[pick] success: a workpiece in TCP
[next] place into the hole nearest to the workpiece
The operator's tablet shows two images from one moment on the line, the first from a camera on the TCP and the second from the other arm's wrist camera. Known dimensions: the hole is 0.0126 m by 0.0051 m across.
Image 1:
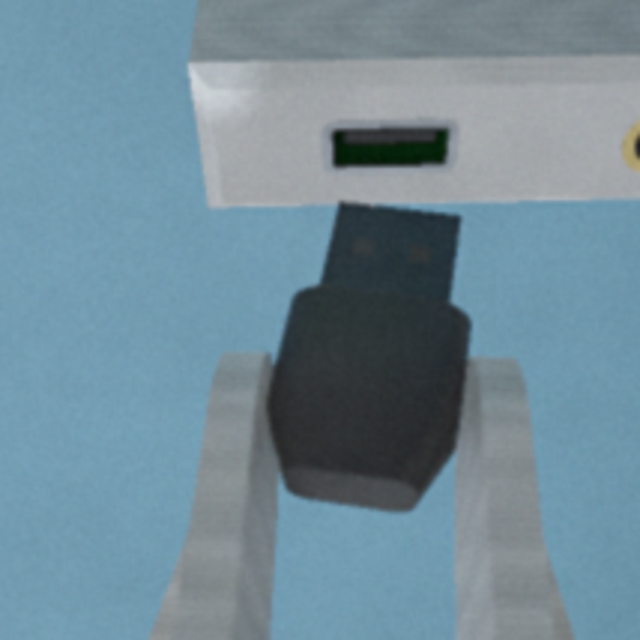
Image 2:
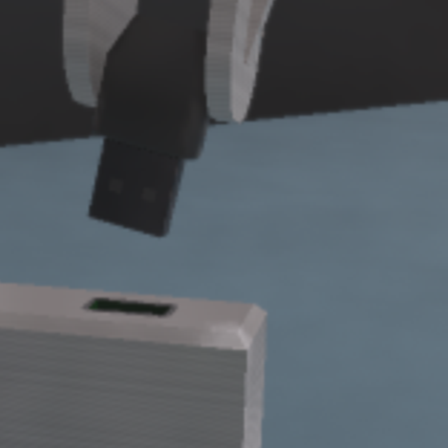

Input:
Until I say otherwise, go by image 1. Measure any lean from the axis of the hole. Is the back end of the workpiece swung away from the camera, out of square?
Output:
Yes
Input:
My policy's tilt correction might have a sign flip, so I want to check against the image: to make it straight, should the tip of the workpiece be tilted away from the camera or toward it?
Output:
The tip should be tilted away from the camera.
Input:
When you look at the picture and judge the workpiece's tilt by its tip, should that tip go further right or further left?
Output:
The tip should go further left.
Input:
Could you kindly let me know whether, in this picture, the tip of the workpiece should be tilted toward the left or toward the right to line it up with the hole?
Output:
The tip should be tilted toward the left.
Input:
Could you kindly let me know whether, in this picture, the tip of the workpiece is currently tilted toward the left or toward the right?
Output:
The tip is tilted toward the right.
